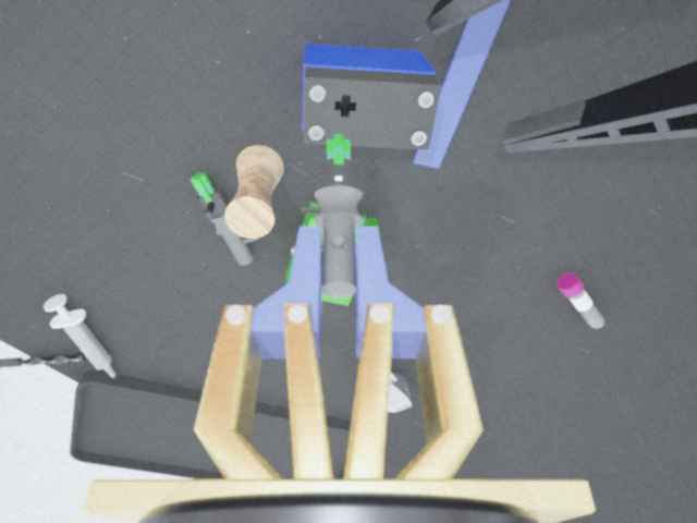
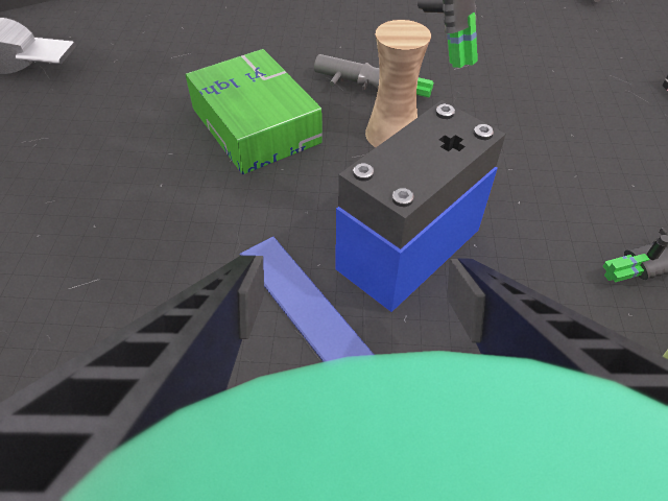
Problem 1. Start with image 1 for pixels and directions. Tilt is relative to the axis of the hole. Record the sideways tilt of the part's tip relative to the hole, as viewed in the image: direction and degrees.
Right, 4°
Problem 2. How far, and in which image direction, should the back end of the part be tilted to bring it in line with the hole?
4° to the right
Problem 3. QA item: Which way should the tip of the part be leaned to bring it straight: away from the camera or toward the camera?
The tip should be leaned 17° away from the camera.
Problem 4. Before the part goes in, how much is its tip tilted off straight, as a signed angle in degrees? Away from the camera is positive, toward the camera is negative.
-17°
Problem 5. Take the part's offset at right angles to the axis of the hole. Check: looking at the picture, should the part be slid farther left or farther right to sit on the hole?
Farther right
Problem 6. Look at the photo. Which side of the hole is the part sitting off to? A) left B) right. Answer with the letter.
A
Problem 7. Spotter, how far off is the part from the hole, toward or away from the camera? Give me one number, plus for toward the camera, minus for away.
-3.0 mm
